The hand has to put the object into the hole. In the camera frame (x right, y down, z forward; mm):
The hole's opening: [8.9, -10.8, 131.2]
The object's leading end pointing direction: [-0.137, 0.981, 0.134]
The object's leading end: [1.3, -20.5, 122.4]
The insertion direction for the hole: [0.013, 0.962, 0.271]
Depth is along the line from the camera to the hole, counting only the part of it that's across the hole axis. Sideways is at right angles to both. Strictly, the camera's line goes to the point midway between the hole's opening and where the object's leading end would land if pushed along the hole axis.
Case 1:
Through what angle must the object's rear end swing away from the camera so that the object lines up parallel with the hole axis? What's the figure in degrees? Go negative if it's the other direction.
-8
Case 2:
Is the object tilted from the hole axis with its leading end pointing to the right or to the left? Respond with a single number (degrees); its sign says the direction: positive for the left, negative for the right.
8
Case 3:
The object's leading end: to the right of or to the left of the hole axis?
Left
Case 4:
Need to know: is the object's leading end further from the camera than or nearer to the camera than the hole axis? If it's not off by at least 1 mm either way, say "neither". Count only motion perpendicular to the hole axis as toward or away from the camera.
Nearer
